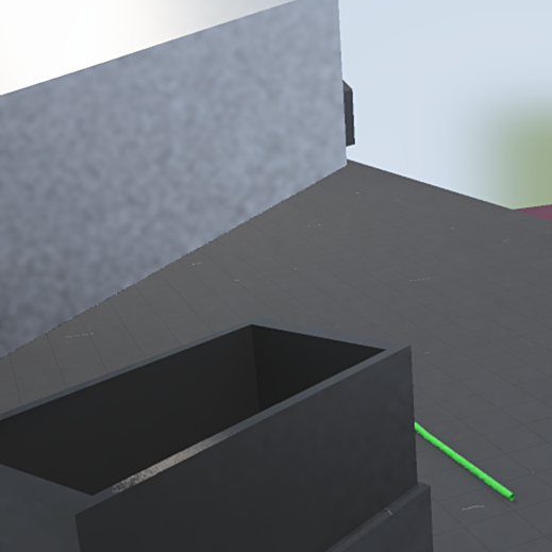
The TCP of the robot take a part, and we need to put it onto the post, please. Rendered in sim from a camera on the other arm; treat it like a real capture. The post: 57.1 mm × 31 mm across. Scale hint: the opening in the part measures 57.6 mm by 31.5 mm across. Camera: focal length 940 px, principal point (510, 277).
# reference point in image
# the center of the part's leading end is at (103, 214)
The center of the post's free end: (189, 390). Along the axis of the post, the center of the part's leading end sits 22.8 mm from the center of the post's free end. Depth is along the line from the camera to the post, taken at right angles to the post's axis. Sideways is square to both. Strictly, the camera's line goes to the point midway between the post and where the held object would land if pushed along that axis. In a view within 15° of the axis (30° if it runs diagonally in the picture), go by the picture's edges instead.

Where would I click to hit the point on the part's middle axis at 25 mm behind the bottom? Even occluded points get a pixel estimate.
(65, 26)
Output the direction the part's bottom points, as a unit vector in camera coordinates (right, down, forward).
[-0.04, 0.85, 0.52]
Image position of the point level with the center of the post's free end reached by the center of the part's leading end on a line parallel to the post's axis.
(125, 376)
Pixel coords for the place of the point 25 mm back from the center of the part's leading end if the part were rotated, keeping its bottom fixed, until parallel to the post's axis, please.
(77, 18)
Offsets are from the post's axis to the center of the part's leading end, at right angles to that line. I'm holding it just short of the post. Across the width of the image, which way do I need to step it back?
To the right.
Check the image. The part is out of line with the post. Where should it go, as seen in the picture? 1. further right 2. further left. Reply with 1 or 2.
1
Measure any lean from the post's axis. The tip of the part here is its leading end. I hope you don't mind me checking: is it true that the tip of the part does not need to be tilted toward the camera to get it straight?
No
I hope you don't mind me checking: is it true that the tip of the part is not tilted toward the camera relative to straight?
Yes
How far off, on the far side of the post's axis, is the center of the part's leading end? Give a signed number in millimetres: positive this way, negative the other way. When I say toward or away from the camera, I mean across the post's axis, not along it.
9.3
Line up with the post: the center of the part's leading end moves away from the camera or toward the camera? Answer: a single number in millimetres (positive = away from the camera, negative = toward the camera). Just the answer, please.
-9.3
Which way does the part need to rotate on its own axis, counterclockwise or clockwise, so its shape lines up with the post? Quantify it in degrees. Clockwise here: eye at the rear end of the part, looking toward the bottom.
clockwise, 0.8°
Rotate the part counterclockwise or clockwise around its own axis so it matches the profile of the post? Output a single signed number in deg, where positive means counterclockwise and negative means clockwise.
-0.8
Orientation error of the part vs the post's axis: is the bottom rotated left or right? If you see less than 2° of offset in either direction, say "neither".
right
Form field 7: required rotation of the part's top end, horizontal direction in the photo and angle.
Right, 2.8°
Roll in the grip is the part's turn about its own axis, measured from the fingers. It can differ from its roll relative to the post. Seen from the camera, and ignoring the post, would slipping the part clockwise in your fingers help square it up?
Yes
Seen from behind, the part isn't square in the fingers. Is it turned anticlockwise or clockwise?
anticlockwise
